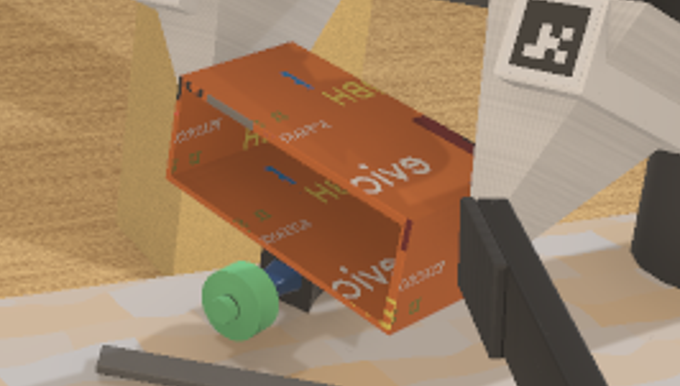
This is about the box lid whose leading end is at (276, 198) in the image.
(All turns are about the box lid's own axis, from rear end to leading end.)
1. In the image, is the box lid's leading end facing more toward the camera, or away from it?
toward
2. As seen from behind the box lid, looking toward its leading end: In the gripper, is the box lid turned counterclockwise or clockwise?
counterclockwise
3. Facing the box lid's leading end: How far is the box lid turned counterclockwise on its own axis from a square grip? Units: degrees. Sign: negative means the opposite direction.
-15
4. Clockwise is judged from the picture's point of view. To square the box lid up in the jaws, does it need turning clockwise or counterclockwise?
counterclockwise
